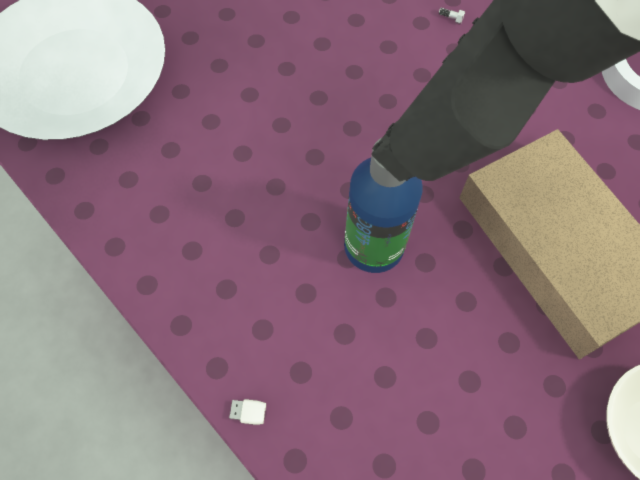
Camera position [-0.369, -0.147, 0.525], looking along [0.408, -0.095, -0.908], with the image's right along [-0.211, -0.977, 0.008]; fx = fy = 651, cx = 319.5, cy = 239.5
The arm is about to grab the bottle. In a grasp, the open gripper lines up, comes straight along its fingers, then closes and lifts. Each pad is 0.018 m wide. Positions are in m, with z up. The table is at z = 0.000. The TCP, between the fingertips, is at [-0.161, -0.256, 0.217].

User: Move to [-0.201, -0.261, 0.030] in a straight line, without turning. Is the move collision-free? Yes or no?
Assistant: Yes
